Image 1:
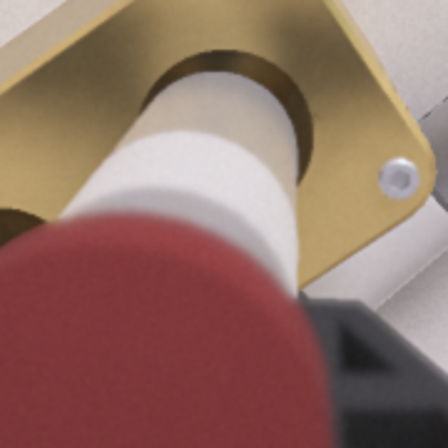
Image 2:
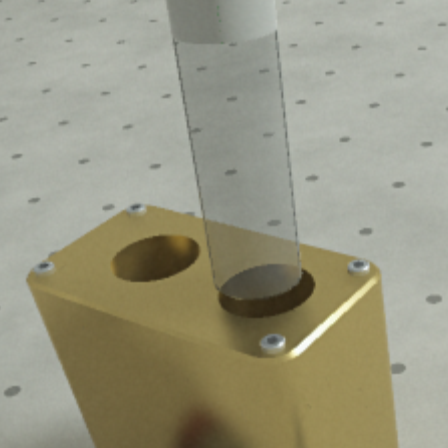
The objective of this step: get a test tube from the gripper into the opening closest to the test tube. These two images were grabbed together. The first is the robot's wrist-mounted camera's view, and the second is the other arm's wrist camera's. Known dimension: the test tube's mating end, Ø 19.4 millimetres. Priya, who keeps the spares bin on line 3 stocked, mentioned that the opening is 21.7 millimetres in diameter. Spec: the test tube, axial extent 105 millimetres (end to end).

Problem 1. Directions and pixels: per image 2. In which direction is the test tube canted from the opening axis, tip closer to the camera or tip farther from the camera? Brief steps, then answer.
If it were straight, the test tube would be seen about 59° from end-on
It's seen about 63° from end-on
Its back end leans 63 - 59 = 4° farther from the camera, so its tip points closer to the camera
Final answer: closer
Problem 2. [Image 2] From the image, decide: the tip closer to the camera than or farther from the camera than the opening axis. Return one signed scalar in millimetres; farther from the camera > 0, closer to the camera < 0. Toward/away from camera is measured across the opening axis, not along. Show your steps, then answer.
Image 2: tip at (258, 280), opening at (266, 289)
Image 1: tip at (216, 151), opening at (225, 137)
Let g be the gap along the axis, d the offset away from image 2's camera, and s the offset to the right in image 2
s ≈ -1.4 mm
In image 2 it looks 2.2 mm out along the axis: 0.85 g + 0.52 d = 2.2
In image 1 it looks -1.1 mm across the axis (right is positive): -0.98 d + 0.18 s = -1.1
Solving: g = 2.1 mm, d = 0.9 mm
Final answer: 0.9
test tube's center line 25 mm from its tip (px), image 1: (203, 188)
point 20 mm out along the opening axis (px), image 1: (225, 178)
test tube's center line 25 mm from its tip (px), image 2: (243, 171)
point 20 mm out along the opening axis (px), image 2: (249, 208)
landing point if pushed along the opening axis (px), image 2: (260, 289)
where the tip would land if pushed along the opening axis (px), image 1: (216, 147)
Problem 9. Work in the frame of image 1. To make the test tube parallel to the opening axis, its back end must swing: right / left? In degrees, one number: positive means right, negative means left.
3
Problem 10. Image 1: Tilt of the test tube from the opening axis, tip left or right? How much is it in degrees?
3° right
